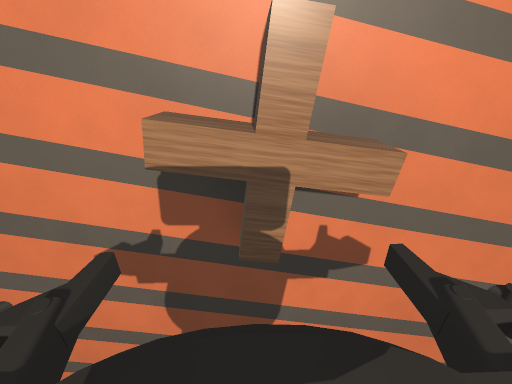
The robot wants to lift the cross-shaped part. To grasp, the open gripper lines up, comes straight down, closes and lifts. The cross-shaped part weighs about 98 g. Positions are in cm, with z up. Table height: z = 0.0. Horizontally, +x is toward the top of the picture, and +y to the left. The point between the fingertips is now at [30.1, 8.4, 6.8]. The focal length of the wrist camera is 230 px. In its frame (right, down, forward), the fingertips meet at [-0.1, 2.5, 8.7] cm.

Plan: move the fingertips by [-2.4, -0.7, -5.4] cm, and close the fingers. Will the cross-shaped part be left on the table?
No.

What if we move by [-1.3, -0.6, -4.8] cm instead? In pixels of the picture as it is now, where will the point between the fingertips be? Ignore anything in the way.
[262, 221]

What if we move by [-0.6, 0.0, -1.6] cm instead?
[252, 244]

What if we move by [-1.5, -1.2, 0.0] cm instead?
[282, 286]
